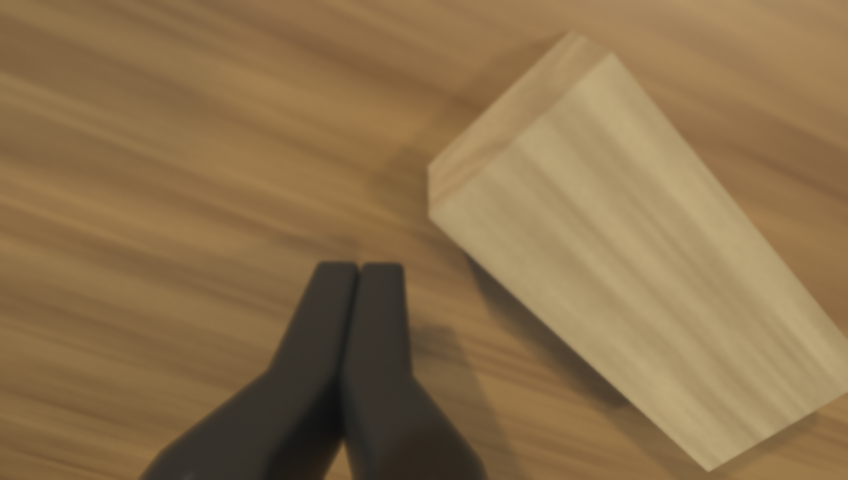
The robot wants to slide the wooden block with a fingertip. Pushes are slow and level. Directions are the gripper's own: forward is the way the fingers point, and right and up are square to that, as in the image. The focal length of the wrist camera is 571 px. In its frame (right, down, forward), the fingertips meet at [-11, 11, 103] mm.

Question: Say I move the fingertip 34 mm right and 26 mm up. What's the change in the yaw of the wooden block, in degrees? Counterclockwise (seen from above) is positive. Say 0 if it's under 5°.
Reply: -32

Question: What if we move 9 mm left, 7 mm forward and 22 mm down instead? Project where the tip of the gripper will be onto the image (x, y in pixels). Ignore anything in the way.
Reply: [322, 367]

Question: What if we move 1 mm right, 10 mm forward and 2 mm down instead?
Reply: [370, 282]
